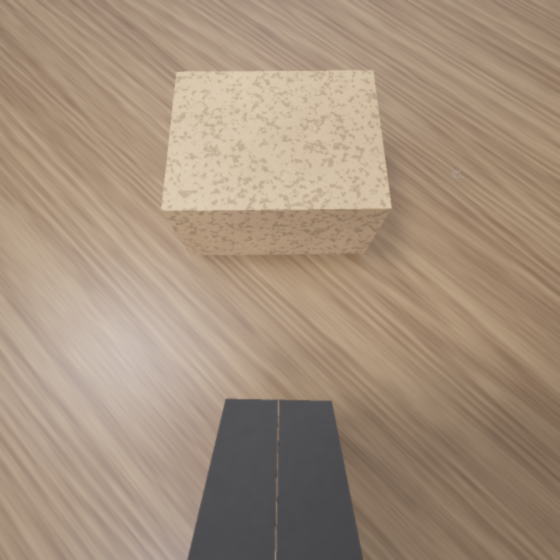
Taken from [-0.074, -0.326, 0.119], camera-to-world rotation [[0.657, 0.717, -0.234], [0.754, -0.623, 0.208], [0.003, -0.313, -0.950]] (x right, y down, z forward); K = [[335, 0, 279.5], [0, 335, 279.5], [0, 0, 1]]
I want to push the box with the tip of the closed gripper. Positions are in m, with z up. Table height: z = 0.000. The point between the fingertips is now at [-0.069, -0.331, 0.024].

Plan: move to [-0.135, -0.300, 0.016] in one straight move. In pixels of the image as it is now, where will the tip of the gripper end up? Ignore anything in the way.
[222, 200]

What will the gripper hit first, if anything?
The box
